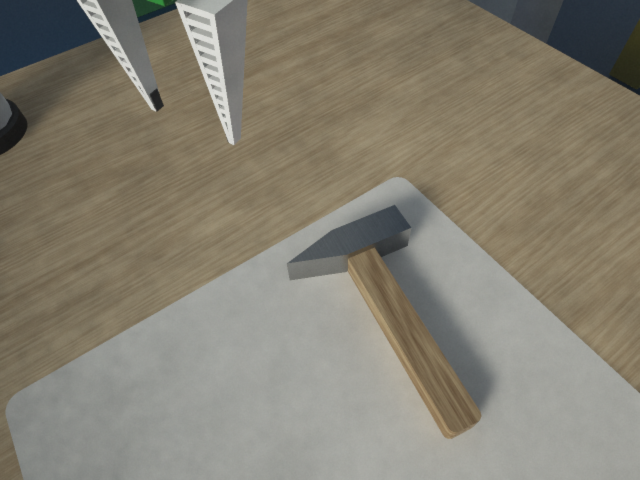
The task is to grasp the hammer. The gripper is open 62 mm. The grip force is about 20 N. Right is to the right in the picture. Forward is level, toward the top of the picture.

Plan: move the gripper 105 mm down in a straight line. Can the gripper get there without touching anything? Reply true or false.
true
